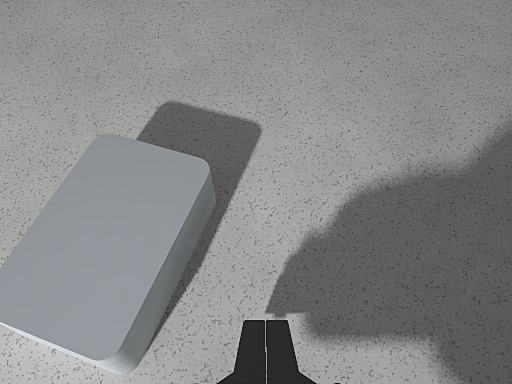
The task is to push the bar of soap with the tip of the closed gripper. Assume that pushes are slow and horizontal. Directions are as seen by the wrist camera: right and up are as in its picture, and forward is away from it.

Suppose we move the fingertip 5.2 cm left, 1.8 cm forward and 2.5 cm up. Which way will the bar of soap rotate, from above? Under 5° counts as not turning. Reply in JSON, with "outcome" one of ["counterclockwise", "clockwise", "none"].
{"outcome": "none"}

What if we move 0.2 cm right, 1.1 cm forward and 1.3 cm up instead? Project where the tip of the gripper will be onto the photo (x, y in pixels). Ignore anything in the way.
(271, 289)

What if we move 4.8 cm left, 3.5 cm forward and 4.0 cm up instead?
(156, 216)
